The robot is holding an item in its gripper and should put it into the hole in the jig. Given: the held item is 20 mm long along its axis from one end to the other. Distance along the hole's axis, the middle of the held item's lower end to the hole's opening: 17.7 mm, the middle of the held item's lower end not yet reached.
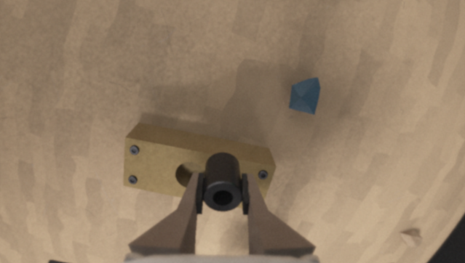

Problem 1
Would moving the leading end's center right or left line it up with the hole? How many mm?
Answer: 13.9 mm left
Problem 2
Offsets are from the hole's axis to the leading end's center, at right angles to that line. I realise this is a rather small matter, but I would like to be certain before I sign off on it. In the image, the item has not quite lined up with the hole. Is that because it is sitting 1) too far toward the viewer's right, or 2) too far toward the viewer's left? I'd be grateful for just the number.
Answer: 1
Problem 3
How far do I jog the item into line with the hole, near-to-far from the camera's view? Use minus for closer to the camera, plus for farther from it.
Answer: +16.5 mm
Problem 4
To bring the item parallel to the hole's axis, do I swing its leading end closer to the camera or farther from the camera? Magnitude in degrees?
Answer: 6° farther
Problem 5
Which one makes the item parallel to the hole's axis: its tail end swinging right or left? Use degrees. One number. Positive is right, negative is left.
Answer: -1
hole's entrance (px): (190, 175)
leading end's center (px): (222, 166)
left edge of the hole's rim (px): (175, 173)
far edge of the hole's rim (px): (189, 188)
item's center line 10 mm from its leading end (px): (222, 181)
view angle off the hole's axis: 31°
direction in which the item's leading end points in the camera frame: [-0.01, -0.53, 0.85]
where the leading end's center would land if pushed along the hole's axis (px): (222, 149)
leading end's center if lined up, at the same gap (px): (186, 195)
